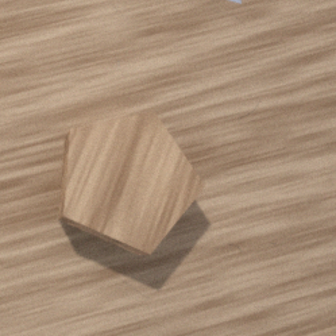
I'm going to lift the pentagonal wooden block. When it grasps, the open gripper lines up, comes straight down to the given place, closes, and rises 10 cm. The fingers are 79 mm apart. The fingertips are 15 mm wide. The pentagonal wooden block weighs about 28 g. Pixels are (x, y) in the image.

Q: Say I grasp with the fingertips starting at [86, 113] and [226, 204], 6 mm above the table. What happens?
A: It's held firmly, and lifts cleanly.
